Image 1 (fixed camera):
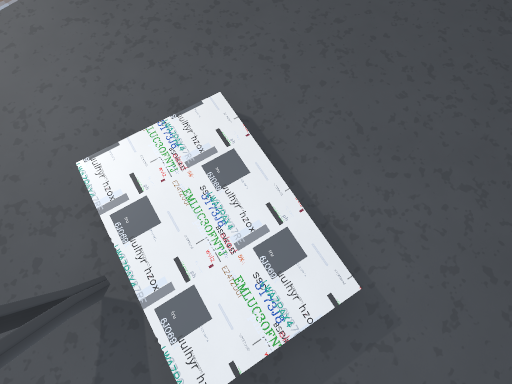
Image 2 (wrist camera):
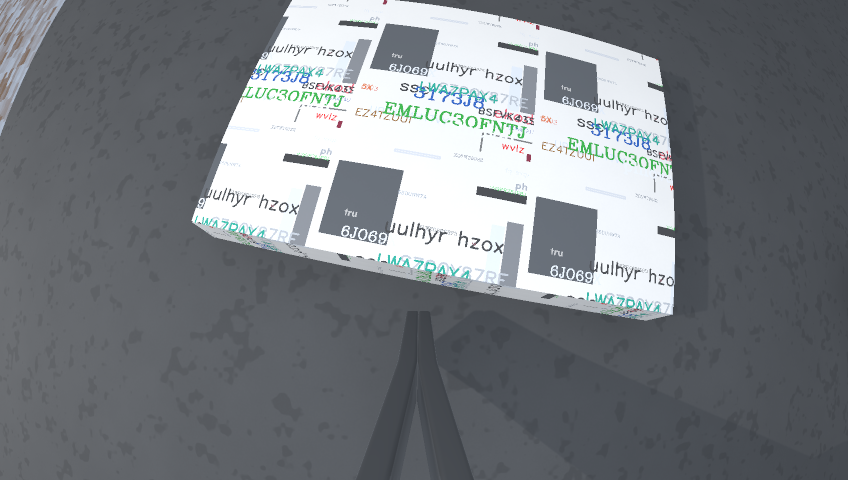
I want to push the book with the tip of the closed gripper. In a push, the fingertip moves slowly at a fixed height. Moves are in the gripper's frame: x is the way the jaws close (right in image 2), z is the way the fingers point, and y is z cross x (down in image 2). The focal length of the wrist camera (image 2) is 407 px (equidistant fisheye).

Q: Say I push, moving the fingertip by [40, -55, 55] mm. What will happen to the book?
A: It slides, and turns counterclockwise by about 20° (seen from above).

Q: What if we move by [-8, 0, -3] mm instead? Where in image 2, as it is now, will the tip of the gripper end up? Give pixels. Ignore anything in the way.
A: [396, 337]

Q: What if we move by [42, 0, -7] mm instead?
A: [530, 344]

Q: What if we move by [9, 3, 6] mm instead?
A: [441, 329]

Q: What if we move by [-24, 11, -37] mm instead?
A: [344, 427]

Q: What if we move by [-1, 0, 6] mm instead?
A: [415, 323]
